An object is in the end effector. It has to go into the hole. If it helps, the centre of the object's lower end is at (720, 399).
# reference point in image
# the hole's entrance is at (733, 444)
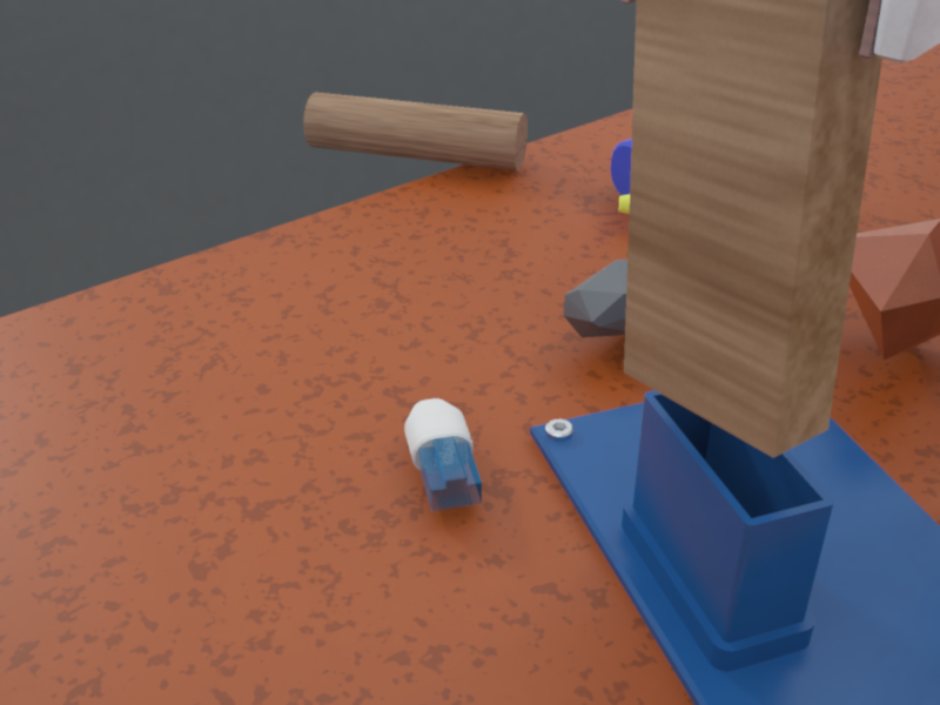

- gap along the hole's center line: 10.7 mm
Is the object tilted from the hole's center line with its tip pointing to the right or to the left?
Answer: right
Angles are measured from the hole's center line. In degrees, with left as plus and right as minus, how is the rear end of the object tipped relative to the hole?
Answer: +3°
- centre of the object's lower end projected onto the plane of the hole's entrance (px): (713, 445)
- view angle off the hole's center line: 52 deg
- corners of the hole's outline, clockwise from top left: (653, 395), (717, 381), (823, 499), (751, 518)
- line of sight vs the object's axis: 59 deg
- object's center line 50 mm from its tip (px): (743, 130)
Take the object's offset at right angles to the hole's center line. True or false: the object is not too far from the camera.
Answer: True
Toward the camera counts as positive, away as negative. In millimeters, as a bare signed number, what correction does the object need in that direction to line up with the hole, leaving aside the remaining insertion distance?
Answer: -1.2
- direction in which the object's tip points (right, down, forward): [0.04, 0.88, 0.48]
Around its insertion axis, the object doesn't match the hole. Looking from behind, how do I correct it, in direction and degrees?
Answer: Clockwise by 16°
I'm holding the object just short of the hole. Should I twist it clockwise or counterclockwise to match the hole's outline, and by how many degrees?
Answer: Clockwise, 16 degrees.
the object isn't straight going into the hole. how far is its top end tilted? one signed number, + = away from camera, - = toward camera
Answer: +5°
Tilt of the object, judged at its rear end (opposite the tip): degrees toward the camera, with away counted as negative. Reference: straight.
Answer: -5°
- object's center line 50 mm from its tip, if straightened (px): (761, 141)
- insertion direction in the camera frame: [0.01, 0.82, 0.57]
